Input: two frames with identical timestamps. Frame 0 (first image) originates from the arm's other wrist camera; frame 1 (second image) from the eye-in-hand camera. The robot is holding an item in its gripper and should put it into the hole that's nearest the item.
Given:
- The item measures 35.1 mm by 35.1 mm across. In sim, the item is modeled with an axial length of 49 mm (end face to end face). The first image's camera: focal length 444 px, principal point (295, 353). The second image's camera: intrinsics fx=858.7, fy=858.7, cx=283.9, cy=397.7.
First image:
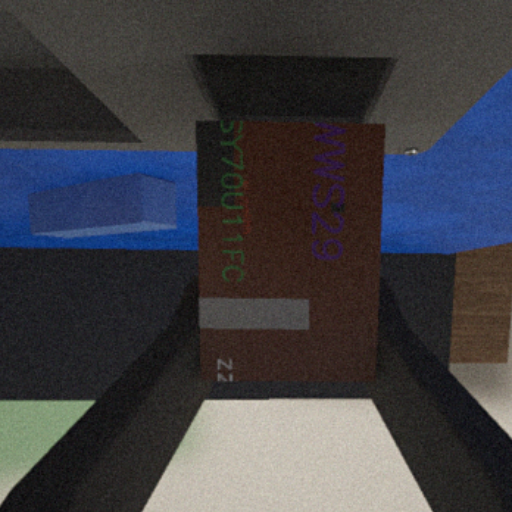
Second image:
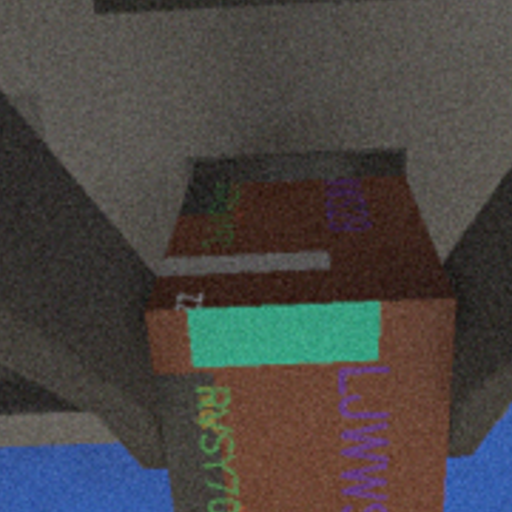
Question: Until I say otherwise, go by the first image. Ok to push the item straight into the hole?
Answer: Yes. It's lined up and straight, so push it straight in.
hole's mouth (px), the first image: (291, 100)
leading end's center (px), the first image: (290, 150)
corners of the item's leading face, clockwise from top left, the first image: (195, 120), (385, 123), (357, 172), (223, 169)
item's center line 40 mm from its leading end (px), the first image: (288, 329)
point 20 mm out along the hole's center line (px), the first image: (290, 195)
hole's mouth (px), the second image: (299, 257)
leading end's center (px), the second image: (300, 281)
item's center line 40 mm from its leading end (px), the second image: (304, 399)
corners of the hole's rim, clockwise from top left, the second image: (190, 162), (401, 152), (397, 342), (209, 350)
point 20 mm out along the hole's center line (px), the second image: (301, 302)
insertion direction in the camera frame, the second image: [0.00, -0.51, 0.86]
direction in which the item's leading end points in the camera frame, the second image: [0.00, -0.51, 0.86]
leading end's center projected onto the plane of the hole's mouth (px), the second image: (299, 259)
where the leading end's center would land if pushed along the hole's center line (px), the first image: (291, 101)
